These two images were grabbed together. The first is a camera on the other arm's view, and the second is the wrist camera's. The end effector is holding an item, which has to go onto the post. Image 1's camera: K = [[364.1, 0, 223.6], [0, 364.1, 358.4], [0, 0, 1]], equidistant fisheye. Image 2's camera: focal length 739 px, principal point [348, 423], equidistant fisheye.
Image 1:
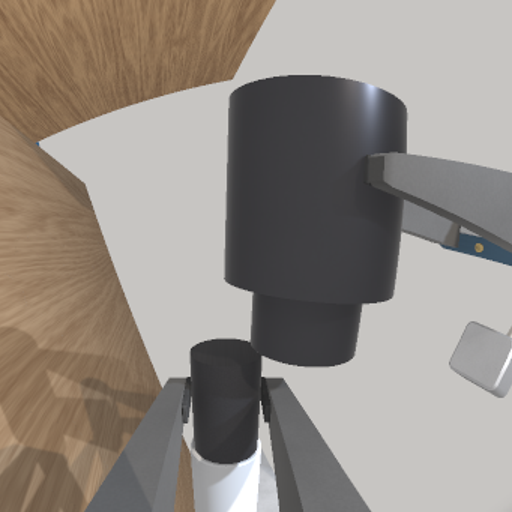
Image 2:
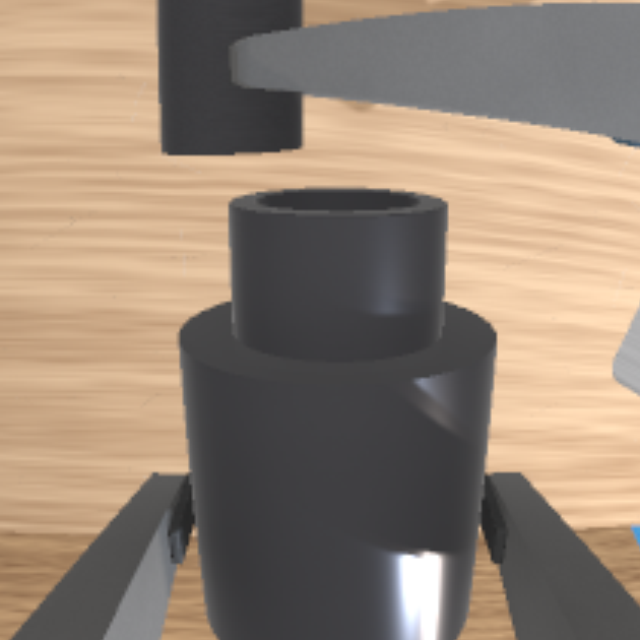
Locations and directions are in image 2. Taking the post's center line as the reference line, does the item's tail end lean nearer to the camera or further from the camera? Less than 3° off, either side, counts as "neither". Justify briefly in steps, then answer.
Leading end at [338, 199]
50 mm back along its center line: [337, 486]
If it were straight, that would be at [337, 482]
The difference has a component of 3.9 px nearer to the camera
At about 2.92 px/mm, that's 3.9 / 2.92 = 1.3 mm
Its tail end leans asin(1.3 / 50) = 1° that way, so its leading end points further from the camera
=> neither
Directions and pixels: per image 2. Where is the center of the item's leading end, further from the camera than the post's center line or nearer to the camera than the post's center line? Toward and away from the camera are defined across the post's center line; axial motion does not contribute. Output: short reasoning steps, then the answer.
Image 2: leading end at [338, 199], post at [232, 148]
Image 1: leading end at [302, 345], post at [226, 351]
Let g be the gap along the axis, d the offset away from image 2's camera, and s the offset to the right in image 2
s ≈ 17.3 mm
In image 2 it looks 8.3 mm out along the axis: 1.0 g - 0.08 d + 0.01 s = 8.3
In image 1 it looks 24.4 mm across the axis (right is positive): -0.96 d + 0.27 s = 24.4
Solving: g = 6.5 mm, d = -20.6 mm
=> Nearer
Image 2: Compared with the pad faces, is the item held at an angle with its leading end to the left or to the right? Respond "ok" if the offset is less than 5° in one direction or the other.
ok
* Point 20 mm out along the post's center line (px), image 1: [226, 295]
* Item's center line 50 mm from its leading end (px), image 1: [315, 184]
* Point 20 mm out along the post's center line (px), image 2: [235, 256]
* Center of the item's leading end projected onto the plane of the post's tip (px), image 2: [338, 157]
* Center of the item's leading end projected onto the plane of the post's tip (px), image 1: [301, 364]
